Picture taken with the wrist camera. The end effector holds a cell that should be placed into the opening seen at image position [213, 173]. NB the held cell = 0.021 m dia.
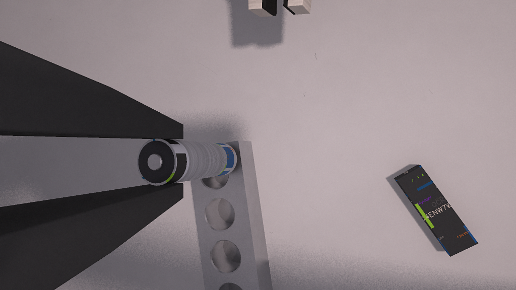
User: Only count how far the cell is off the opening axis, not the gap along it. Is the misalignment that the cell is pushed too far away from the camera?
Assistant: No

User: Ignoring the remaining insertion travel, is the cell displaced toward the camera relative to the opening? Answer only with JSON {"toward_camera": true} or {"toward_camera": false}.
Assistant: {"toward_camera": true}

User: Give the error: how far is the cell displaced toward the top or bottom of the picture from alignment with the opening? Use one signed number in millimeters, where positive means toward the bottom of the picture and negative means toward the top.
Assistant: -8.6 mm

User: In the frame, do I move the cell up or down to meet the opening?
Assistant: down

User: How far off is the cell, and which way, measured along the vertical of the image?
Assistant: 8.6 mm toward the top
